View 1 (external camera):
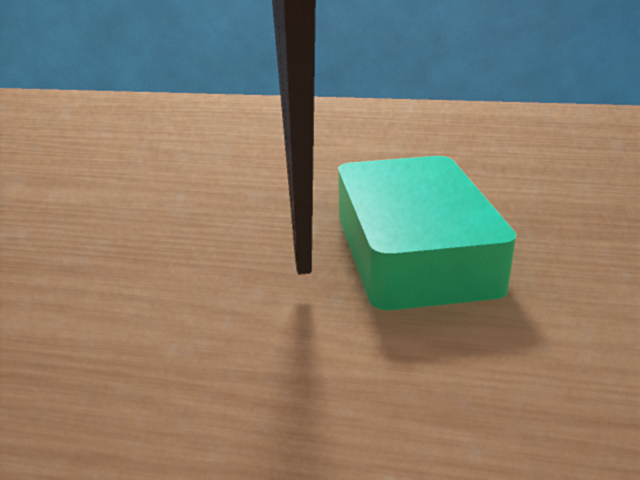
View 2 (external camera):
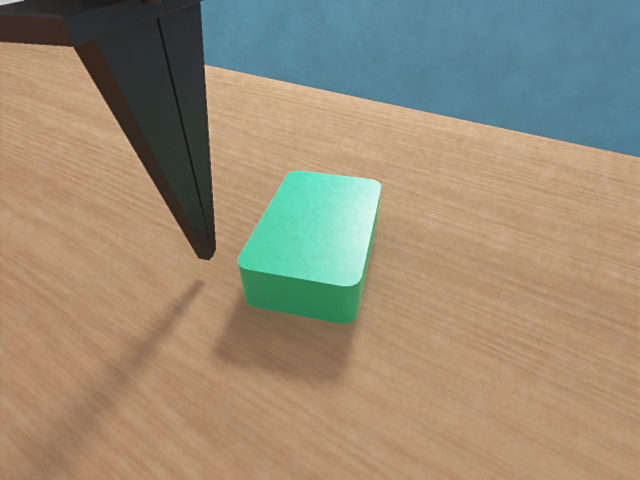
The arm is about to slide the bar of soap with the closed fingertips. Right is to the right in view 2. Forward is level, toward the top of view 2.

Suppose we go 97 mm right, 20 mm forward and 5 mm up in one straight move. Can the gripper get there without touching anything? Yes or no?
No
